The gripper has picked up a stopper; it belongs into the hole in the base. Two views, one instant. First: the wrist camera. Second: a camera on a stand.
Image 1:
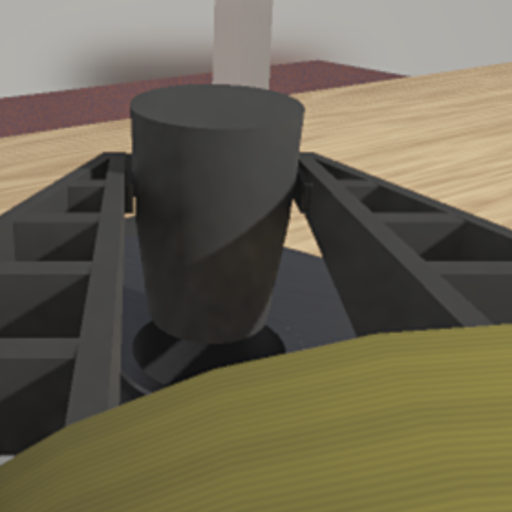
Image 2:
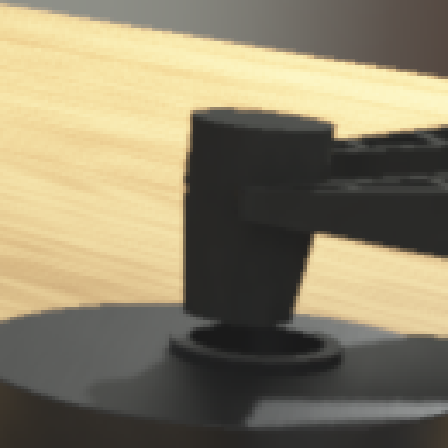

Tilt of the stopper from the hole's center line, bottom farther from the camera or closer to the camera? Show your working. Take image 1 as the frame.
If it were straight, the stopper would be seen about 60° from end-on
It's seen about 58° from end-on
Its tail end leans 60 - 58 = 2° closer to the camera, so its bottom points farther from the camera
Answer: Farther
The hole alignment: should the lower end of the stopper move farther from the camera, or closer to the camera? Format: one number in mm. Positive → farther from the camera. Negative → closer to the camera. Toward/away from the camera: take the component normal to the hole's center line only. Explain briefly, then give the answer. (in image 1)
Image 1: bottom at (207, 309), hole at (208, 346)
Image 2: bottom at (236, 314), hole at (256, 339)
Let g be the gap along the axis, d the offset away from image 1's camera, and s the offset to the right in image 1
s ≈ -0.4 mm
In image 1 it looks 6.3 mm out along the axis: 0.84 g + 0.54 d = 6.3
In image 2 it looks -4.0 mm across the axis (right is positive): -0.97 d - 0.23 s = -4.0
Solving: g = 4.8 mm, d = 4.2 mm
Answer: -4.2
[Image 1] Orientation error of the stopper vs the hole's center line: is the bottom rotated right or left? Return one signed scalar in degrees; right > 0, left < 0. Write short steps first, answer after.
Bottom at (207, 309)
30 mm back along its center line: (214, 142)
If it were straight, that would be at (211, 140)
The difference has a component of 3.2 px right
At about 6.43 px/mm, that's 3.2 / 6.43 = 0.5 mm
Its tail end leans asin(0.5 / 30) = 1° that way, so its bottom points left
Answer: -1
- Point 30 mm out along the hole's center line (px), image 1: (212, 177)
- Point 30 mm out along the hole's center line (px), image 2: (272, 179)
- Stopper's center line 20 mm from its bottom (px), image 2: (251, 207)
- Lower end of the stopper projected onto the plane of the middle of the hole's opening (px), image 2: (234, 339)
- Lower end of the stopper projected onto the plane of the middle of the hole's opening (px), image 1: (206, 333)
